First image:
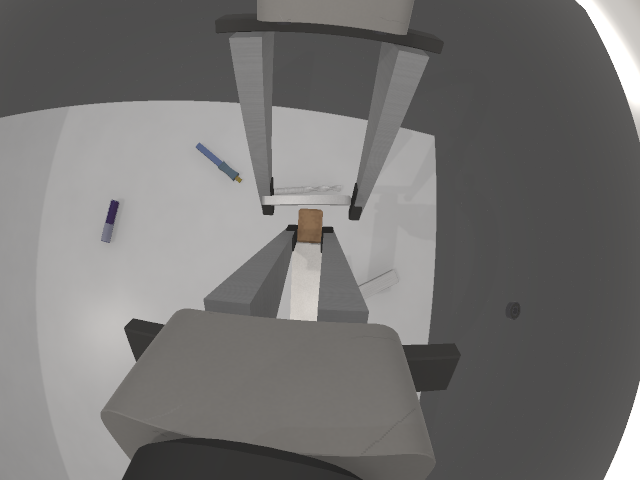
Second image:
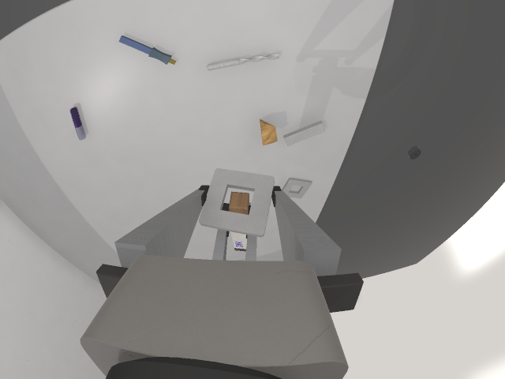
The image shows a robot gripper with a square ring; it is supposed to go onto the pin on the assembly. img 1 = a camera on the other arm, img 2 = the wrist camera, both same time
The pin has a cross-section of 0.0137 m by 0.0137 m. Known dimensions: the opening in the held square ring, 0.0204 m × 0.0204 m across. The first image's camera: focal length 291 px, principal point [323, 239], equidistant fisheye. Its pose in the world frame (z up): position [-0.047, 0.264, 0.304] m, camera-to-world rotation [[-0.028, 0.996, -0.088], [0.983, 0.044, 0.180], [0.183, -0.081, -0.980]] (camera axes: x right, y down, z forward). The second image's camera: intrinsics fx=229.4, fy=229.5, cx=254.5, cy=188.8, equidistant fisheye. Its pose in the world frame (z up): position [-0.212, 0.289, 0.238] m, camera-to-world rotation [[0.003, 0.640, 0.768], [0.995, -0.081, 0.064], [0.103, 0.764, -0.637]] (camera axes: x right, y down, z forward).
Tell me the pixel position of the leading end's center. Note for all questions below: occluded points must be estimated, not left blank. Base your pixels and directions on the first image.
[311, 205]
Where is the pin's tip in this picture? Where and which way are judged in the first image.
[311, 209]
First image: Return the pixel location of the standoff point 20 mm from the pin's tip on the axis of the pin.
[313, 175]
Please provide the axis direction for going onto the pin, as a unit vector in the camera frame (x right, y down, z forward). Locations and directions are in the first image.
[-0.06, 1.00, 0.06]
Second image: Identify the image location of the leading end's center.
[238, 202]
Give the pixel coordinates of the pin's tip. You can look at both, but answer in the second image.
[239, 199]
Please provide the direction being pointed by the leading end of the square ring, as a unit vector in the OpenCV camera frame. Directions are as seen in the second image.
[0.04, 0.48, 0.88]
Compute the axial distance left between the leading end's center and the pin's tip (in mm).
2.3 mm
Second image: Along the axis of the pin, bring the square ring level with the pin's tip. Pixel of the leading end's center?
[238, 203]
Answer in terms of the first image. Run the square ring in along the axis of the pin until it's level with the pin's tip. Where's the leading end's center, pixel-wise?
[311, 209]
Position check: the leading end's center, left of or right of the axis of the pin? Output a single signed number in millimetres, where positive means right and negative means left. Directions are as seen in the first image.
-0.3
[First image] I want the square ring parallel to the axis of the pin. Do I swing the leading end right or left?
left
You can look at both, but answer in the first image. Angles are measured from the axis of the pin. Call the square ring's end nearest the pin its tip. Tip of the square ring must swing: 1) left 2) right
1
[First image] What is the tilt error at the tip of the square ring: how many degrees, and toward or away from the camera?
3° away from the camera
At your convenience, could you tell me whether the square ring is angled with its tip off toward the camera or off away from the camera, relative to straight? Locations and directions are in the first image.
Away
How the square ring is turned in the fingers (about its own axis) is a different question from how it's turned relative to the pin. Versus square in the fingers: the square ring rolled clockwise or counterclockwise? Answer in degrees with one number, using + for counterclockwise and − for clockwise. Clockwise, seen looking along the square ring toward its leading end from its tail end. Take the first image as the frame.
-11
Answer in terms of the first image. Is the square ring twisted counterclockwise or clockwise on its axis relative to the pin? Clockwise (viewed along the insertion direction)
clockwise
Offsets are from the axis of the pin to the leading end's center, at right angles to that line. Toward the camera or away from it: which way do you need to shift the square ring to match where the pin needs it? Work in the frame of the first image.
Away
